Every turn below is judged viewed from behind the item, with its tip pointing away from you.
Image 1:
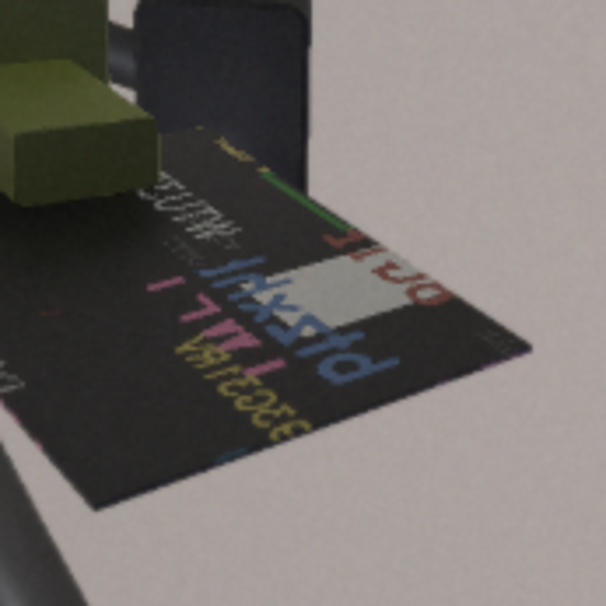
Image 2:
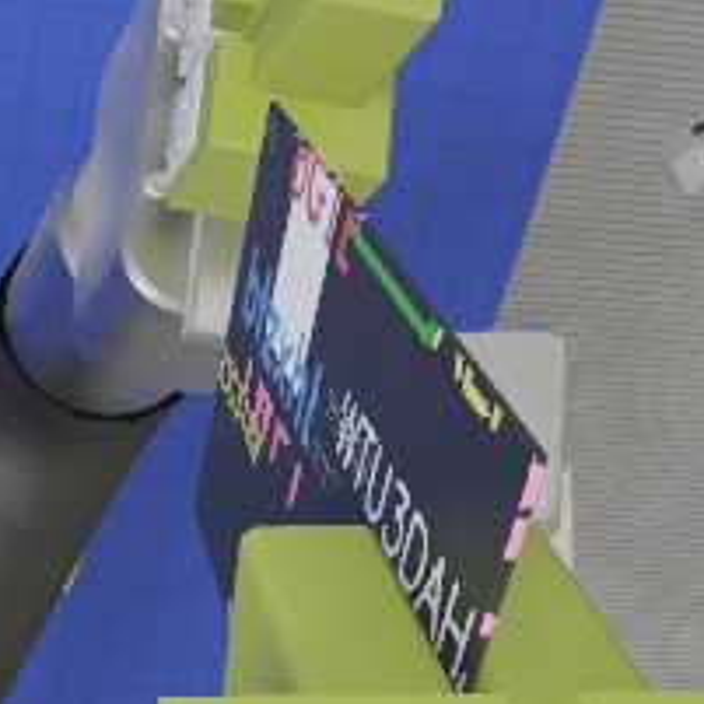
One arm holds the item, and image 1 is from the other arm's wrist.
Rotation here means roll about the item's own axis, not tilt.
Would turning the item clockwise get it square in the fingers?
no
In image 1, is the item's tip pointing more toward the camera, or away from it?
toward
